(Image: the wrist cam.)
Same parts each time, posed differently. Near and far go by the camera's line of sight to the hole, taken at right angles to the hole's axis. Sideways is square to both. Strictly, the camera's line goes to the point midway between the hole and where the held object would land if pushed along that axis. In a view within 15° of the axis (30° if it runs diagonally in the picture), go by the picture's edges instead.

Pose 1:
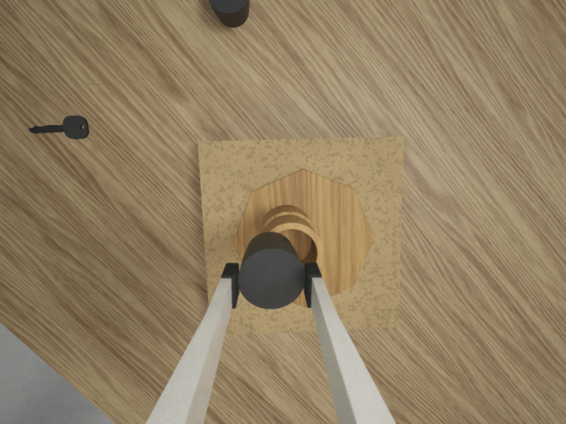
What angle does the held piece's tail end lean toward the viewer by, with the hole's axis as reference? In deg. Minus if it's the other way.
-8
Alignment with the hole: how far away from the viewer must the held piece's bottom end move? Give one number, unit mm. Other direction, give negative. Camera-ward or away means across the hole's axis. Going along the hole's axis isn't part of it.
3.1
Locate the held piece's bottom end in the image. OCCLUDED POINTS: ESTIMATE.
(269, 254)
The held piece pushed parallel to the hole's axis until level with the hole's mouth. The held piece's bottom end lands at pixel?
(270, 251)
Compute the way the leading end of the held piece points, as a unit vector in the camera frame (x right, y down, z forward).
[-0.08, -0.27, 0.96]

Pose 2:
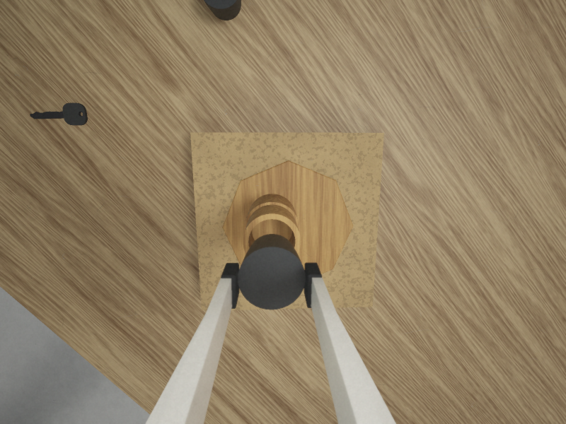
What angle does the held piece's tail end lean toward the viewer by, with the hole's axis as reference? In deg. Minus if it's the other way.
0
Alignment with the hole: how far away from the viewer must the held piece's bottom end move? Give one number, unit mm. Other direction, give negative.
0.0
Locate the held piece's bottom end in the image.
(271, 256)
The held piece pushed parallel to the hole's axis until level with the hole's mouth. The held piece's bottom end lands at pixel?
(271, 241)
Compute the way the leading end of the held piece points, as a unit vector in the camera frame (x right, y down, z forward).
[-0.04, -0.21, 0.98]

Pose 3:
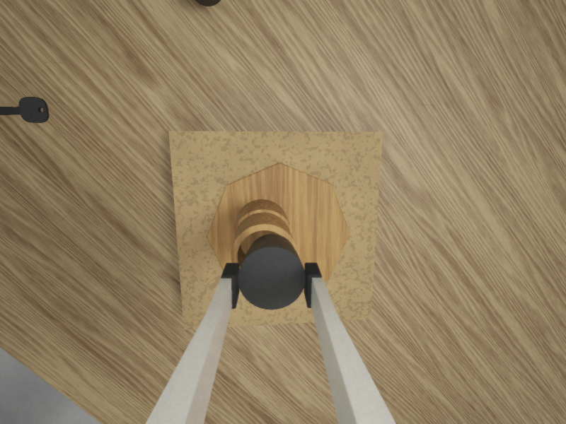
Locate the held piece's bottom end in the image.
(271, 256)
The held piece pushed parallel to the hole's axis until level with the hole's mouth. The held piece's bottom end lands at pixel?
(271, 255)
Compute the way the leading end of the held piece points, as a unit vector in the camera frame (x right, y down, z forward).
[-0.04, -0.21, 0.98]

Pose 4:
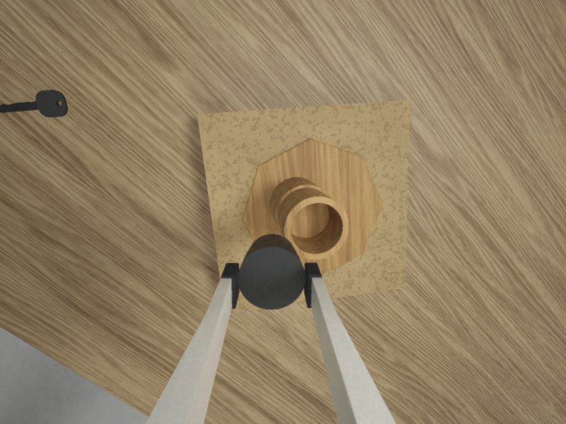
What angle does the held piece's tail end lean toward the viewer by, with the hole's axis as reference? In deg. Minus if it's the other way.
4
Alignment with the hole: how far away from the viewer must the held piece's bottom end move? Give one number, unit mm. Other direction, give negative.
-2.0
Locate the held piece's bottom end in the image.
(271, 256)
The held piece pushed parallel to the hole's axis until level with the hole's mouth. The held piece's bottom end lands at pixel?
(271, 255)
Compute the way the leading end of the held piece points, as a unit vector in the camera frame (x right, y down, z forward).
[-0.04, -0.21, 0.98]
